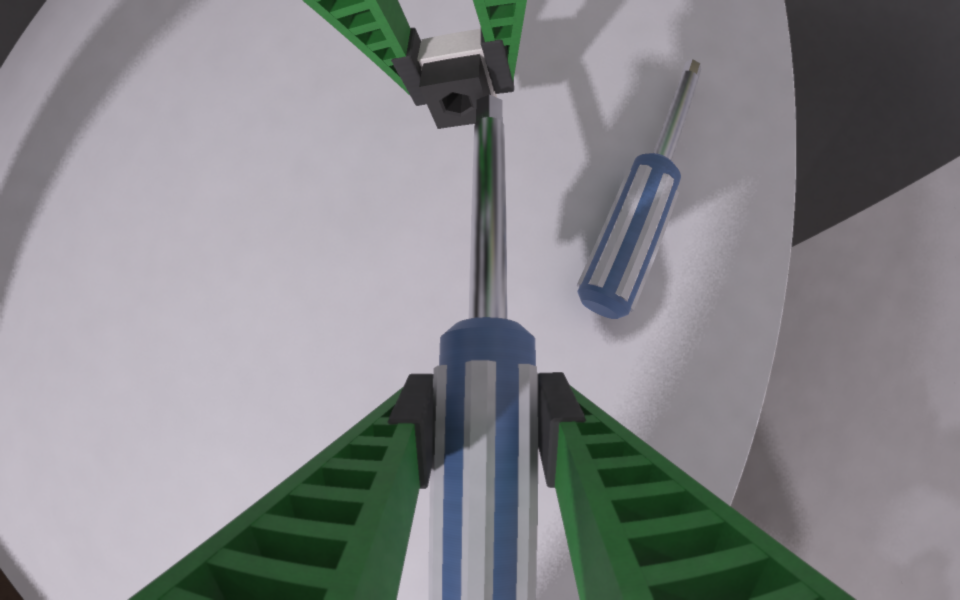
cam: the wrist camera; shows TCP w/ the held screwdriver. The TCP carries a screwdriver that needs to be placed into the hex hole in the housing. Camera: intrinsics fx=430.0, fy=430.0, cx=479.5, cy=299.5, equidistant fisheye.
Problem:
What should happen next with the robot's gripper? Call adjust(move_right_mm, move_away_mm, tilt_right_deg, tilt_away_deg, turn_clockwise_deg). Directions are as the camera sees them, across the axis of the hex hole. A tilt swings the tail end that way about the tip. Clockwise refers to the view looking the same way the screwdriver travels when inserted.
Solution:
adjust(-9.8, 1.9, -1, 0, -11)
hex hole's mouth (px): (456, 104)
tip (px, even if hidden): (489, 103)
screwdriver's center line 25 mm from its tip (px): (489, 168)
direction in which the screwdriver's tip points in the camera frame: [0.02, -0.94, 0.34]
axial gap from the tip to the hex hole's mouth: 1 mm
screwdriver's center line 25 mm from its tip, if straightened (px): (488, 167)
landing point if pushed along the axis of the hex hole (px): (489, 101)
